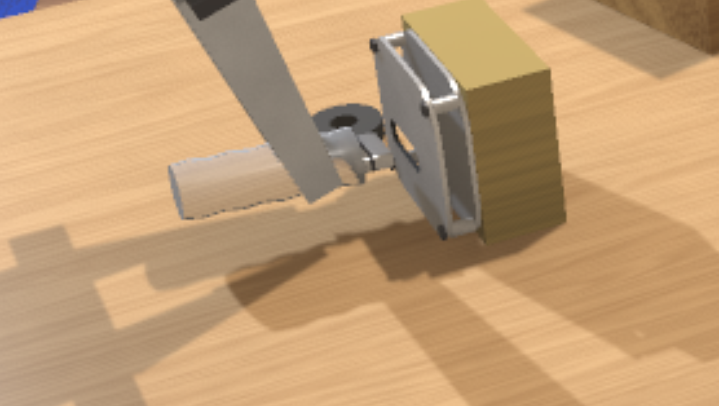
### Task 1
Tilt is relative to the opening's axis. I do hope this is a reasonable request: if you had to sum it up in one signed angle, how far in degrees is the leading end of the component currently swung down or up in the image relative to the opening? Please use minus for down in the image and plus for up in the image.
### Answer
-3°
